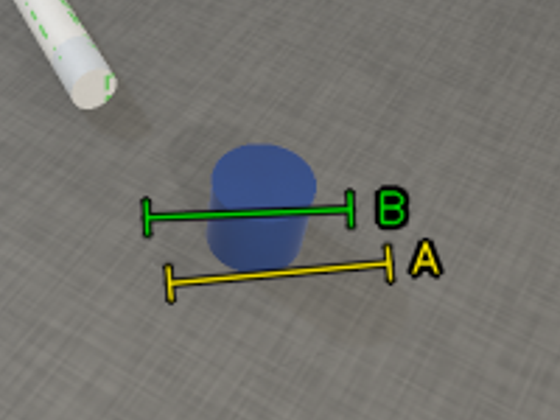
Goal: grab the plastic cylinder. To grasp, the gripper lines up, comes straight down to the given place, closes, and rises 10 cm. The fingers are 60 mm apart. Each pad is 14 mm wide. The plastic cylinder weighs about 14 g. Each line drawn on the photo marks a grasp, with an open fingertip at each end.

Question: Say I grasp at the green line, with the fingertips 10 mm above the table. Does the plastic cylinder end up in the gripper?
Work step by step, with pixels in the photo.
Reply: Open fingertips: (146, 217) and (350, 209)
Way in: clear.
The fingers overlap it by 14 mm from their tips.
Width at the pads: 28 mm
Once gripped, the pads press on it head-on.
Weight: about 14 g
Center of mass: (258, 209), 0 mm horizontally from the middle of where it's gripped
The pads can hold that.
Answer: Yes
